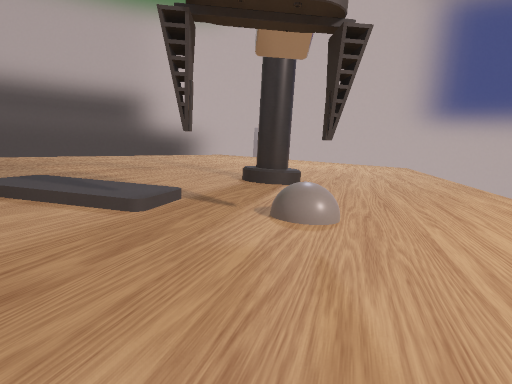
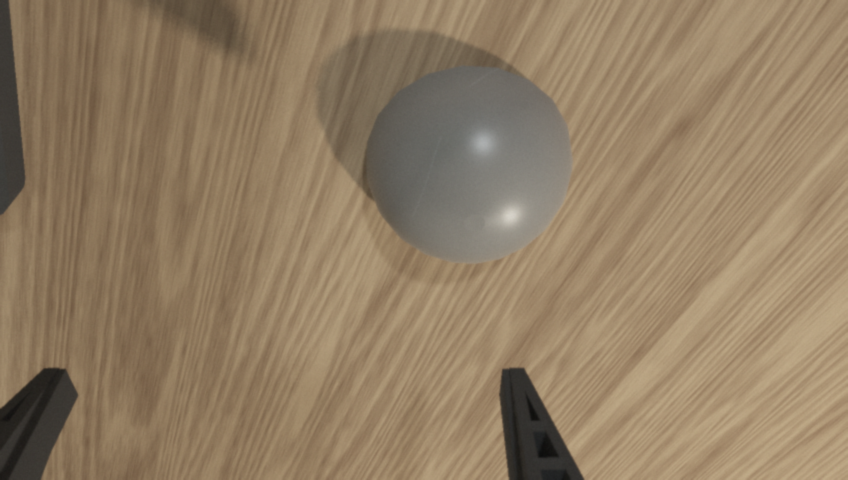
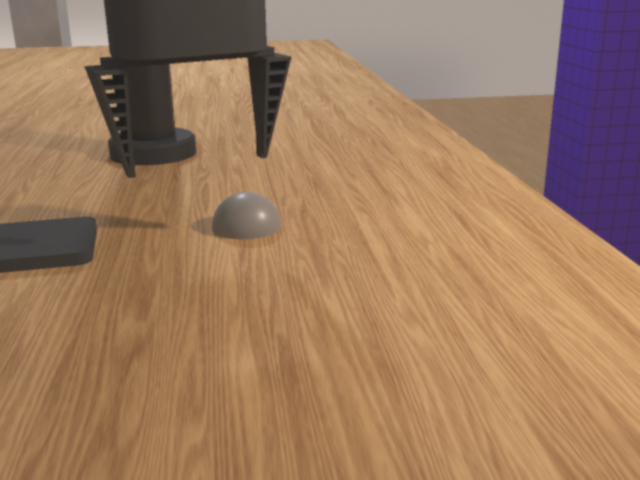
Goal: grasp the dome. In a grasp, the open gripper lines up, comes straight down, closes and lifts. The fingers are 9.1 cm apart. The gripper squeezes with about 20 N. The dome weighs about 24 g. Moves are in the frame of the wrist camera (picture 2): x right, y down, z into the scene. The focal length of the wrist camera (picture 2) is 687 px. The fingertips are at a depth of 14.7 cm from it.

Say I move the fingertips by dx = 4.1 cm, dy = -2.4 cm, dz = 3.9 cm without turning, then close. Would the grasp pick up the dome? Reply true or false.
false

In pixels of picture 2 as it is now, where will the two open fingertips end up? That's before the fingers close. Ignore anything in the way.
(299, 261) and (636, 261)

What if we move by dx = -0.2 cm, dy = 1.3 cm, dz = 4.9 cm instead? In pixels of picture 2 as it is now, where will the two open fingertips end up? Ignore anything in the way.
(152, 390) and (473, 390)

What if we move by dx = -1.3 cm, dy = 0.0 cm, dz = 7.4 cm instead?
(151, 333) and (434, 333)

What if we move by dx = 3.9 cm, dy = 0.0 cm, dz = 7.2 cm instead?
(312, 334) and (598, 334)
